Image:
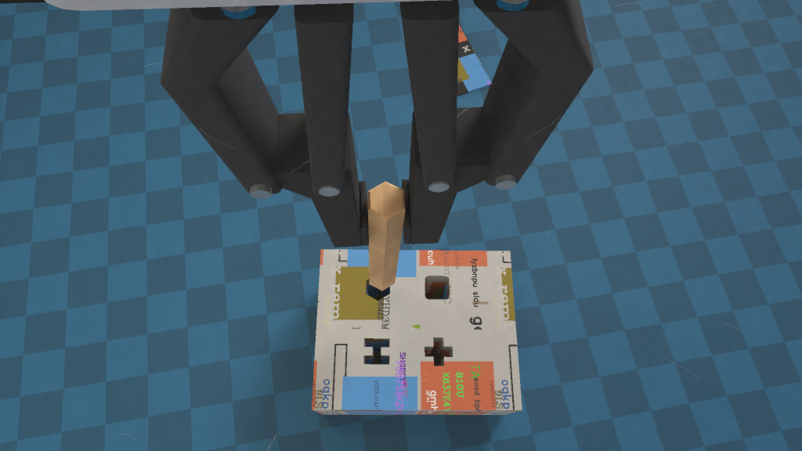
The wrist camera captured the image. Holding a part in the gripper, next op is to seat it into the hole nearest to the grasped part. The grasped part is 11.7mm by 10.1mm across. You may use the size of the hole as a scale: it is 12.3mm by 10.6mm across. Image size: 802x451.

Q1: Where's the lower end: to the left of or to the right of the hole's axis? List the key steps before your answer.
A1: Lower end at (381, 277), hole at (377, 287)
Gap along the axis ≈ 22.8 mm
Pushed straight in, it lands at (382, 291)
Its miss has a component of 4.5 px right
Scale that way ≈ 2.28 px/mm
Offset = 4.5 / 2.28 = 2.0 mm
Answer: Right
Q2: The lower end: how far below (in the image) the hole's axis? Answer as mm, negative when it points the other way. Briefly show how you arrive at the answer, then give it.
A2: Lower end at (381, 277), hole at (377, 287)
Gap along the axis ≈ 22.8 mm
Pushed straight in, it lands at (382, 291)
Its miss has a component of 4.5 px toward the bottom of the picture
Scale that way ≈ 2.21 px/mm
Offset = 4.5 / 2.21 = 2.0 mm
Answer: 2.0
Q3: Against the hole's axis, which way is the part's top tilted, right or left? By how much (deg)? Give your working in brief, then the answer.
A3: Lower end at (381, 277)
50 mm back along its center line: (384, 233)
If it were straight, that would be at (380, 232)
The difference has a component of 4.2 px right
At about 3.17 px/mm, that's 4.2 / 3.17 = 1.3 mm
Its top leans asin(1.3 / 50) = 1° that way, so its lower end points left
Answer: Right, 1°
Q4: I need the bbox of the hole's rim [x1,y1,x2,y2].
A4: [365, 274, 390, 299]
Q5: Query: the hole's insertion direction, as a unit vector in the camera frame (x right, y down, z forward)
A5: [-0.02, 0.37, 0.93]
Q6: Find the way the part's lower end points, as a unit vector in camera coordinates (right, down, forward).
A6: [-0.05, 0.37, 0.93]
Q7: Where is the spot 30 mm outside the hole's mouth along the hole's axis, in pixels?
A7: (376, 266)
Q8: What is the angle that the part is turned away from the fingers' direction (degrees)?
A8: 2°
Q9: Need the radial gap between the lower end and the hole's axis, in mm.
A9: 2.9 mm
